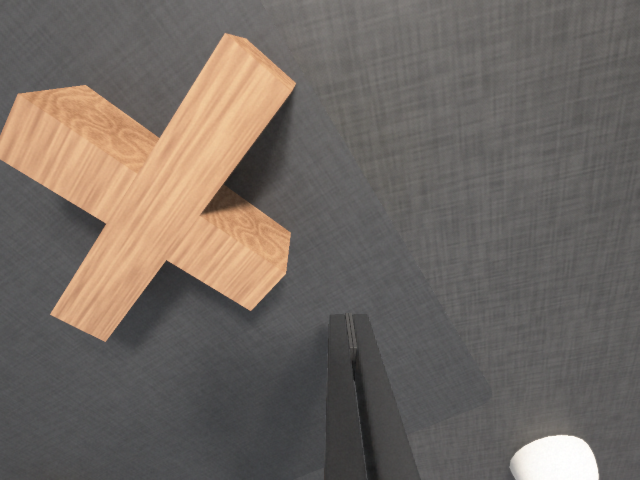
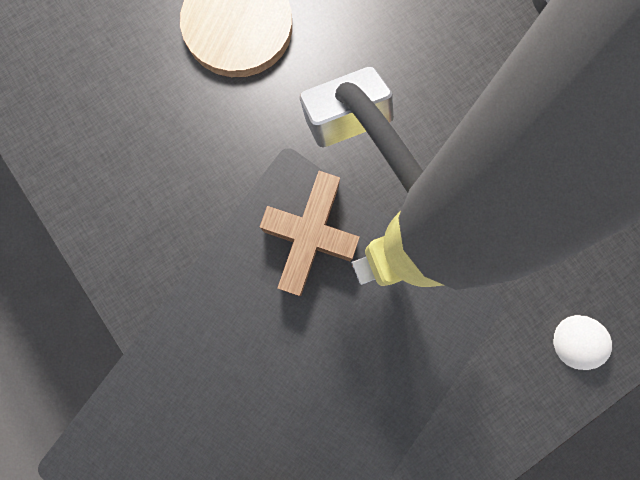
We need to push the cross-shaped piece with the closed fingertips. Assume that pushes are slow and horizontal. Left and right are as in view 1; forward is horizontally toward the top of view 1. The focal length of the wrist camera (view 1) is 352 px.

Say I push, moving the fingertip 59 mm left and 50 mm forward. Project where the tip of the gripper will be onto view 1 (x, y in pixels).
(182, 221)

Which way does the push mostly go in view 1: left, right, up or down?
left

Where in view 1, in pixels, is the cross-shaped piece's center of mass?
(170, 201)

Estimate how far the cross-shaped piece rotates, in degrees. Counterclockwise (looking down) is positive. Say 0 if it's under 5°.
0

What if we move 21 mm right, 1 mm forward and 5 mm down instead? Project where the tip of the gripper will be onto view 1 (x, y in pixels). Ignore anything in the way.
(396, 318)
